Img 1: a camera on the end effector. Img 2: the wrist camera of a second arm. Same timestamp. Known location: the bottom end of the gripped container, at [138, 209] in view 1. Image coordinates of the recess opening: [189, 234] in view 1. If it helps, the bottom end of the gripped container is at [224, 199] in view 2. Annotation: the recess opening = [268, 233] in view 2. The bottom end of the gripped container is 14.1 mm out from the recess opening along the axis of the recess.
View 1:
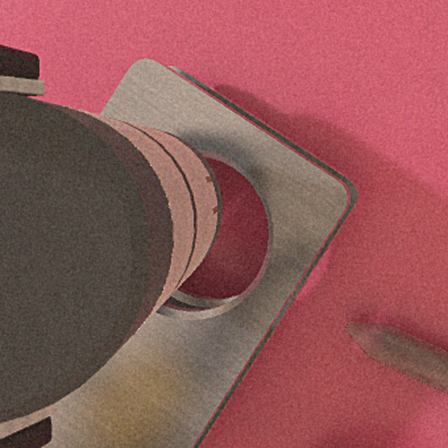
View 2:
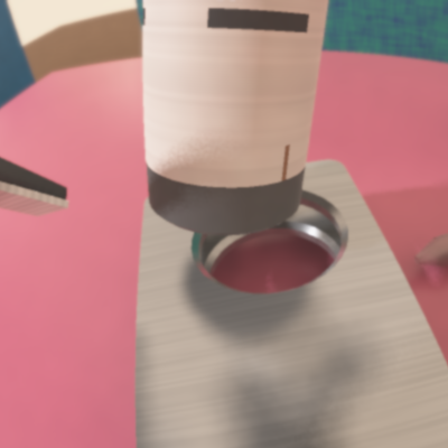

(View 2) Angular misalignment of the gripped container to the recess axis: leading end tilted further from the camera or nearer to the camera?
nearer
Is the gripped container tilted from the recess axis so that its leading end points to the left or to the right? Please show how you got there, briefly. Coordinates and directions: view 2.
Leading end at [224, 199]
50 mm back along its center line: [233, 25]
If it were straight, that would be at [191, 33]
The difference has a component of 42.5 px to the right
At about 4.23 px/mm, that's 42.5 / 4.23 = 10.0 mm
Its rear end leans asin(10.0 / 50) = 12° that way, so its leading end points to the left
Final answer: left
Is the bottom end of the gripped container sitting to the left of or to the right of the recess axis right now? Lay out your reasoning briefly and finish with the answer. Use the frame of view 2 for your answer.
Leading end at [224, 199], recess at [268, 233]
Gap along the axis ≈ 14.1 mm
Pushed straight in, it lands at [231, 234]
Its miss has a component of 36.6 px to the left
Scale that way ≈ 3.19 px/mm
Offset = 36.6 / 3.19 = 11.5 mm
Final answer: left
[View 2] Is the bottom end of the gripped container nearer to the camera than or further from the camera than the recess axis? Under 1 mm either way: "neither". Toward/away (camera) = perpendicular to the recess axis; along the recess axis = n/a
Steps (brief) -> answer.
View 2: leading end at [224, 199], recess at [268, 233]
View 1: leading end at [138, 209], recess at [189, 234]
Let g be the gap along the axis, d the offset away from view 2's camera, and s the offset to the right in view 2
s ≈ -11.5 mm
In view 2 it looks 11.6 mm out along the axis: 0.75 g + 0.66 d + 0.04 s = 11.6
In view 1 it looks 10.8 mm out along the axis: 0.4 g - 0.7 d - 0.59 s = 10.8
Solving: g = 14.1 mm, d = 2.3 mm
Final answer: further
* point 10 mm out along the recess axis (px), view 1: [174, 238]
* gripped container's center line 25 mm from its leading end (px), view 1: [114, 216]
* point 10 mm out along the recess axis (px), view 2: [265, 208]
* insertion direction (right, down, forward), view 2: [0.08, 0.62, 0.78]
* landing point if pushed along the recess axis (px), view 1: [162, 205]
